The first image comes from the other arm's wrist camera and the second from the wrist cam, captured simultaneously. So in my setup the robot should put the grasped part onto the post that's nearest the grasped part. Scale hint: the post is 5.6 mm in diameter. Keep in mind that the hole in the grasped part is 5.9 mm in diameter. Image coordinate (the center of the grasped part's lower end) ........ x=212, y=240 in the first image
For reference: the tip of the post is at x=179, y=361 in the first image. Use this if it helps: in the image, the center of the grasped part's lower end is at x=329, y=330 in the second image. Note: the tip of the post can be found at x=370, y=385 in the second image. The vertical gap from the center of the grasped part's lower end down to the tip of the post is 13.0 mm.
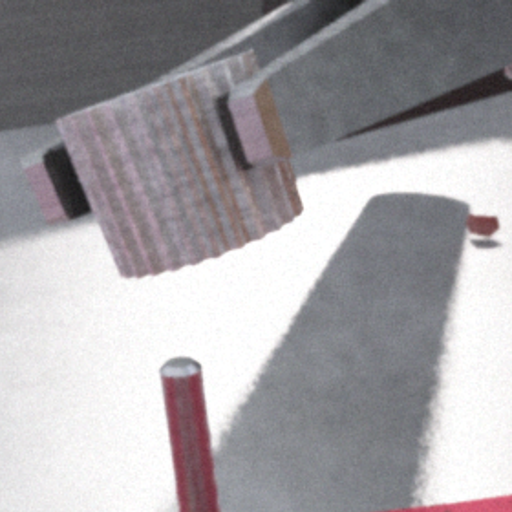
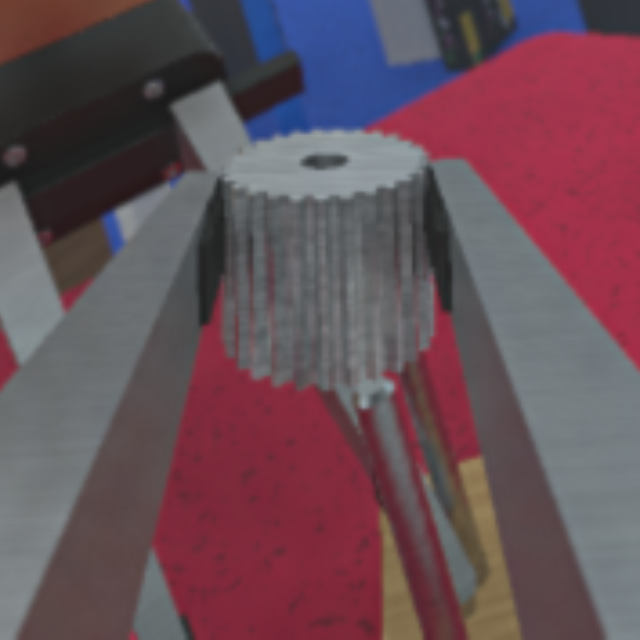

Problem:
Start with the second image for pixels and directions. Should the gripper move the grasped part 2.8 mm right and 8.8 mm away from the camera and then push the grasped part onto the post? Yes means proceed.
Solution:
No. Tilt the grasped part's upper end 15 degrees left, pivoting on its leading end. Then make that move, and slide it straight on.
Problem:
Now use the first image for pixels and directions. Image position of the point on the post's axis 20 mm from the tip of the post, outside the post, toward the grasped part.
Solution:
x=158, y=203
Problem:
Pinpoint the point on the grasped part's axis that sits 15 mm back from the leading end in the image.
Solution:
x=168, y=123
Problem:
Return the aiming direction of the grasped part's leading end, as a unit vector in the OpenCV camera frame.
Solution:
[0.31, 0.87, 0.39]
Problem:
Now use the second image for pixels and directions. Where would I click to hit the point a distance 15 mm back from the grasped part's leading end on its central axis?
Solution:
x=325, y=199
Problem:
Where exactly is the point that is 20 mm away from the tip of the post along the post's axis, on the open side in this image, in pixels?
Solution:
x=325, y=234
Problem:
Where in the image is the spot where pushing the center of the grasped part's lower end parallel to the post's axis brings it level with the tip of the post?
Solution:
x=361, y=436
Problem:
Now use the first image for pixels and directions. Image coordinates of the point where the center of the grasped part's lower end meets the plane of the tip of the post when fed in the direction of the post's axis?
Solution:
x=222, y=336
